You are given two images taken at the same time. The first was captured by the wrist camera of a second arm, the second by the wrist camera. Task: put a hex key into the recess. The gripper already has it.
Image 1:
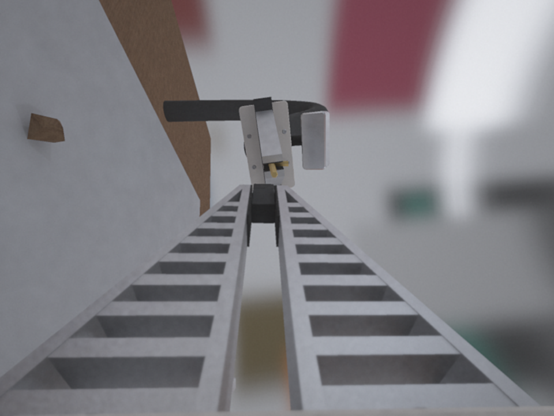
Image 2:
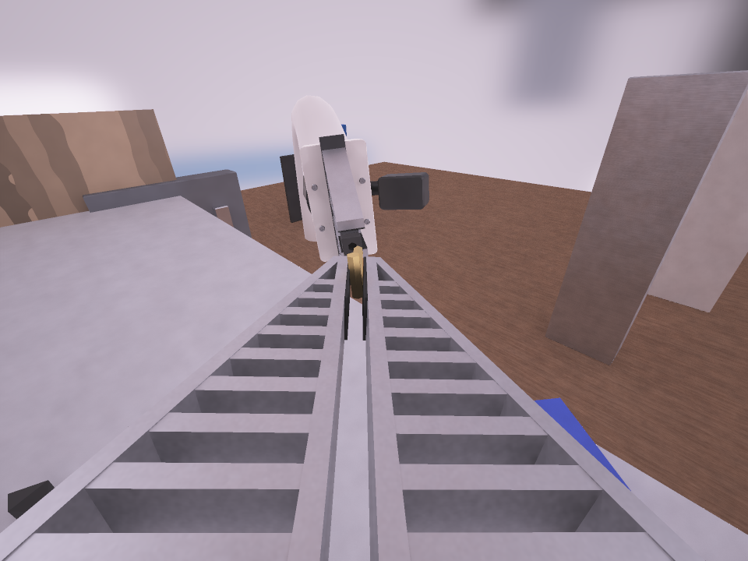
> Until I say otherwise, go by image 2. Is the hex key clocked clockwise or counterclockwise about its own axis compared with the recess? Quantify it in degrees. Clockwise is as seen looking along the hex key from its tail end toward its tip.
Unclear from this view: somewhere between 9° clockwise and 20° counterclockwise. I'd look again from closer, or from another side.
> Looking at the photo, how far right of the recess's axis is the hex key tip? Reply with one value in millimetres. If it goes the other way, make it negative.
2.1
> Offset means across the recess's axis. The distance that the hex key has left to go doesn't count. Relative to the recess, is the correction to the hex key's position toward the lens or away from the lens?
Away from the lens
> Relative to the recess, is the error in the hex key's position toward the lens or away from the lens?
Toward the lens
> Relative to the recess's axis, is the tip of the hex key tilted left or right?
right
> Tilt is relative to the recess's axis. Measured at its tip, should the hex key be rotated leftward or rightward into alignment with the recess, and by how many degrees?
Leftward, 7°
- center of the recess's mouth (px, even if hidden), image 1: (263, 192)
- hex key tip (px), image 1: (274, 174)
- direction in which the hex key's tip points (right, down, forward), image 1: [0.05, 0.37, -0.93]
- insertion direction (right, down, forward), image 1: [0.03, 0.49, -0.87]
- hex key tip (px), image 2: (358, 250)
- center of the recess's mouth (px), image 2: (352, 246)
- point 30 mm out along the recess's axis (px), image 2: (359, 268)
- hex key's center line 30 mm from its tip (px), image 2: (357, 280)
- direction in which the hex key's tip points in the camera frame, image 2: [-0.02, -0.47, 0.88]
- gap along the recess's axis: 24.6 mm
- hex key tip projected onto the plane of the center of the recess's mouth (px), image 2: (352, 234)
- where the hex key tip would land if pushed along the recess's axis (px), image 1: (275, 190)
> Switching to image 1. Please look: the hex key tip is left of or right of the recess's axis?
right
